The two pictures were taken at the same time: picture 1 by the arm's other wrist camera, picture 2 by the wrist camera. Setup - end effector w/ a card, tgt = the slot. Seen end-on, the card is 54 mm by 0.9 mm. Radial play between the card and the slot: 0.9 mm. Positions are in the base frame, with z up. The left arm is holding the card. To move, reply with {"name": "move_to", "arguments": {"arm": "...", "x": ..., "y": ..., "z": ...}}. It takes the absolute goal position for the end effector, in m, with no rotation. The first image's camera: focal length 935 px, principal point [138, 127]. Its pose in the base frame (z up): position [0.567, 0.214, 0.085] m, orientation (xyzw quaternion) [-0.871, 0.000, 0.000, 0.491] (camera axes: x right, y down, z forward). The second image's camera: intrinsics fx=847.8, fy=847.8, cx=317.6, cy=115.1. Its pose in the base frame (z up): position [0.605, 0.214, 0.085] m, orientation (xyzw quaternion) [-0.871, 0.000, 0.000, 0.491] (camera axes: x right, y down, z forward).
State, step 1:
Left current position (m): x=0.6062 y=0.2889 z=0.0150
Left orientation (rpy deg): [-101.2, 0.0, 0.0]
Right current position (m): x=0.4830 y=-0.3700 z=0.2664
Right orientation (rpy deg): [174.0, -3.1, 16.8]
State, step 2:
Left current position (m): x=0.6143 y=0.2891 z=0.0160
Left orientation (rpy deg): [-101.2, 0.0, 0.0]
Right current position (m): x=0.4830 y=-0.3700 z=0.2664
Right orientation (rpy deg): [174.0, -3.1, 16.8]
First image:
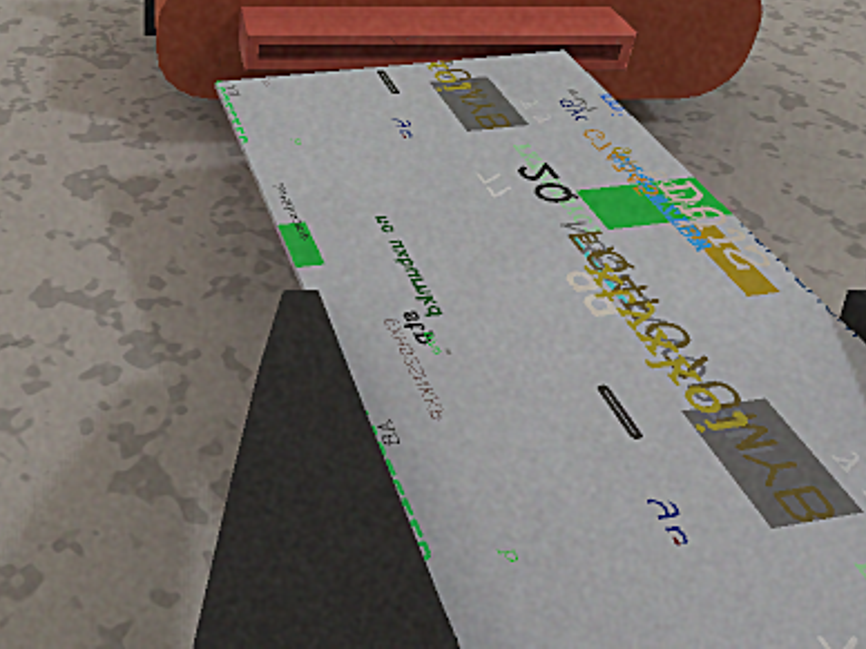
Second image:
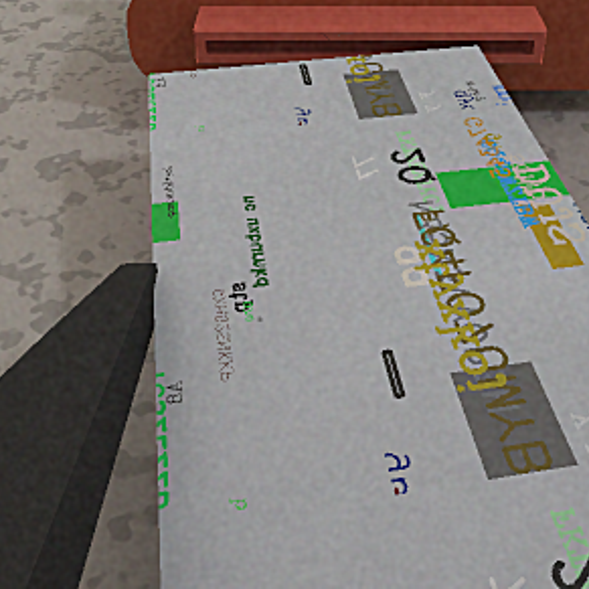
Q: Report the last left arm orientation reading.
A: [-101.2, 0.0, 0.0]
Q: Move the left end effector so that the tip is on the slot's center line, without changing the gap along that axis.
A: {"name": "move_to", "arguments": {"arm": "left", "x": 0.6232, "y": 0.2891, "z": 0.0148}}
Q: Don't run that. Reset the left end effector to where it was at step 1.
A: {"name": "move_to", "arguments": {"arm": "left", "x": 0.6062, "y": 0.2889, "z": 0.0150}}
